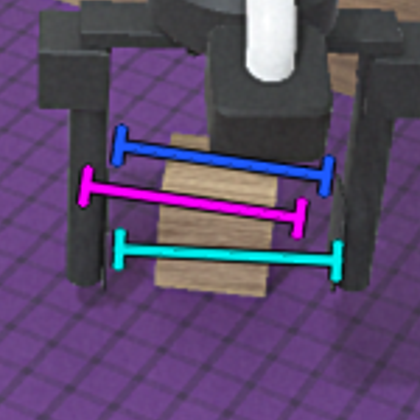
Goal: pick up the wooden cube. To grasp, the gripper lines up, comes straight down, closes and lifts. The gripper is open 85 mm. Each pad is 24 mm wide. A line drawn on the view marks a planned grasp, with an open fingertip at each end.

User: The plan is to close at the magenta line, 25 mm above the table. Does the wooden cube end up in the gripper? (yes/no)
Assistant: yes
